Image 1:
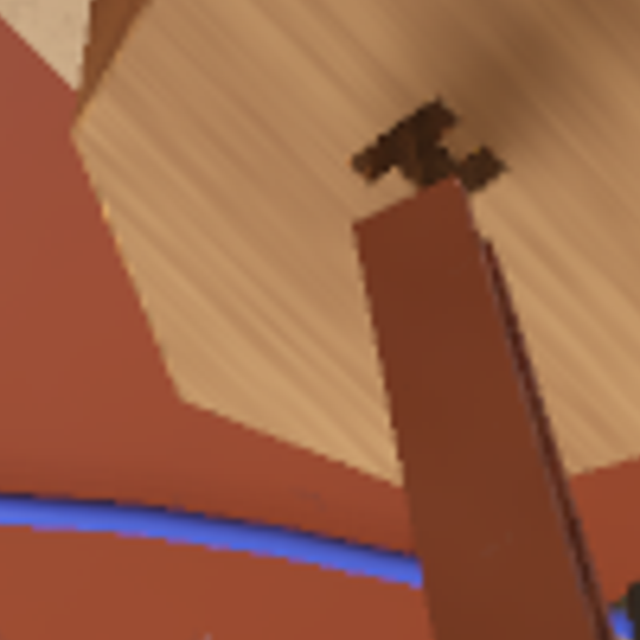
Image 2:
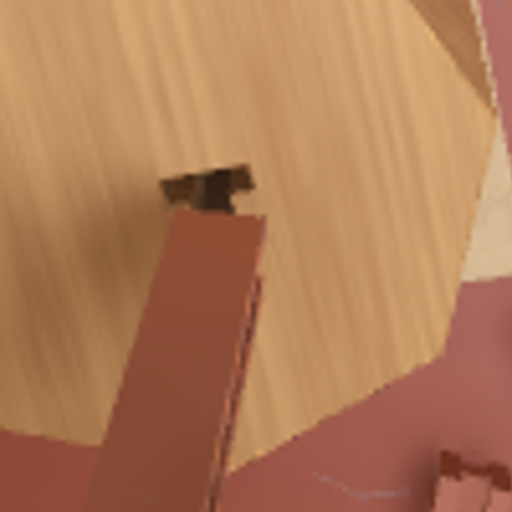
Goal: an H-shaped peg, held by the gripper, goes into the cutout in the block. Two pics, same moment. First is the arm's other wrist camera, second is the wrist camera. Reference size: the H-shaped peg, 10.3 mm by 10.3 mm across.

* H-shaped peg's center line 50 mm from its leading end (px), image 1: [515, 591]
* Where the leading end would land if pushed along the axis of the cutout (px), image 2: [224, 207]
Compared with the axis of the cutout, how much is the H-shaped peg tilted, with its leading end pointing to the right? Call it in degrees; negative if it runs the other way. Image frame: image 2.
4.2
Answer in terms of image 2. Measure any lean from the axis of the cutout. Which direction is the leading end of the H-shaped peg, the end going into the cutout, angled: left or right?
right
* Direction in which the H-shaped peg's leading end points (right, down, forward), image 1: [-0.19, -0.34, 0.92]
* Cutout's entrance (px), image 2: [213, 212]
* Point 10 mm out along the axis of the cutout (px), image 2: [209, 253]
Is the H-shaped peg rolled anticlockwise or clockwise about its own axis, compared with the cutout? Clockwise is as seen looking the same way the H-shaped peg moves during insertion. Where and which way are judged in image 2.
Clockwise
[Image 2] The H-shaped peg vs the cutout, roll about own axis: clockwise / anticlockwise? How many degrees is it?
Clockwise, 14.5 degrees
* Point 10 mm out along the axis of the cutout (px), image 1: [435, 223]
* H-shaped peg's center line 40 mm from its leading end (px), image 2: [164, 467]
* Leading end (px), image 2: [219, 253]
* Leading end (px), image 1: [427, 242]
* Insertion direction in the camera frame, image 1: [-0.13, -0.39, 0.91]
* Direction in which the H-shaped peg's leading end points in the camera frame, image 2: [0.19, -0.35, 0.92]
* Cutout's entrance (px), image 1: [427, 167]
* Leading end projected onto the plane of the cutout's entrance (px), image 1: [419, 179]
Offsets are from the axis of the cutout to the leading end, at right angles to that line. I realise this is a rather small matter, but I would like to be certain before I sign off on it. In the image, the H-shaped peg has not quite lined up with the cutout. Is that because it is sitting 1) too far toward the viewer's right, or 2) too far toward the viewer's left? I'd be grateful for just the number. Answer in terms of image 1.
2
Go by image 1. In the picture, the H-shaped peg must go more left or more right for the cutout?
More right
